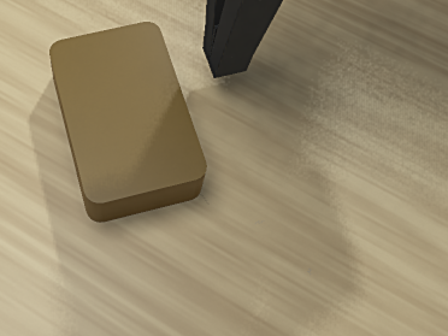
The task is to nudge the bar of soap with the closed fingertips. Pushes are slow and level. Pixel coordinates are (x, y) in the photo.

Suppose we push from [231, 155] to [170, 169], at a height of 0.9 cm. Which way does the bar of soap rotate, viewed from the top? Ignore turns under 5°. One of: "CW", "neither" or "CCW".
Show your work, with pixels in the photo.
In the photo, it goes mostly left.
The center of mass is at [124, 118].
The push's line passes below the center of mass.
Pushing left, below the center of mass, turns it clockwise.
Answer: CW
